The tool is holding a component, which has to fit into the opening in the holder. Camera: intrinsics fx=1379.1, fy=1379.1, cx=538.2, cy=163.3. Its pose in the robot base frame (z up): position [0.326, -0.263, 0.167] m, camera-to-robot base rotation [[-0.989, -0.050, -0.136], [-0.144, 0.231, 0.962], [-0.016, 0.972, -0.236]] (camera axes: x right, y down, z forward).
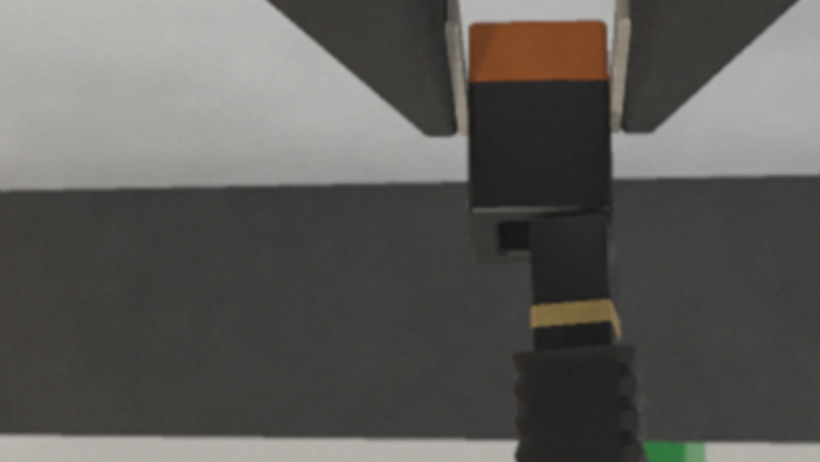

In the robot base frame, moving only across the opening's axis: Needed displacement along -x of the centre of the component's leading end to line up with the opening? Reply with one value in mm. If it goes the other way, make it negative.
-3
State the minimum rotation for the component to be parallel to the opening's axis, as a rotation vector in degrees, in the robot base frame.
[1, 1, 0]
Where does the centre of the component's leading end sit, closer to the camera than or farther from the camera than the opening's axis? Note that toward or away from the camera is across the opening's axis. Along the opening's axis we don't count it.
closer
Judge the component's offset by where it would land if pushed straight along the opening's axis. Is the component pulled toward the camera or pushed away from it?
pulled
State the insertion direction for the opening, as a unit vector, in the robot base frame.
[0.00, 0.21, -0.98]
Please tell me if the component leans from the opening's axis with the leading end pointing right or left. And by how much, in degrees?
left, 1.2°
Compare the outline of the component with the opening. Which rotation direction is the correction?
Clockwise
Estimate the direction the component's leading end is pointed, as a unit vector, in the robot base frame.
[0.02, 0.18, -0.98]
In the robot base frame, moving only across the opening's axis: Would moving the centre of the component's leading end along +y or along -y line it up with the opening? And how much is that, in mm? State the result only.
+y, 5 mm
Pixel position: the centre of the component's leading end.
[572, 229]
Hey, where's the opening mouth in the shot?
[541, 238]
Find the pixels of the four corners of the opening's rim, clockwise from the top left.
[497, 222], [584, 221], [582, 253], [500, 254]
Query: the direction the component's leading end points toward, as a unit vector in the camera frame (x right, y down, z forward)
[-0.03, -0.91, 0.40]
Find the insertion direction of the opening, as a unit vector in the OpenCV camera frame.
[-0.01, -0.90, 0.43]
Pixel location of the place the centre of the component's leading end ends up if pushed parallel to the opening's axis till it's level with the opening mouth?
[571, 222]
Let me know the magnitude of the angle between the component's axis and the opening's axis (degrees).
2.0°
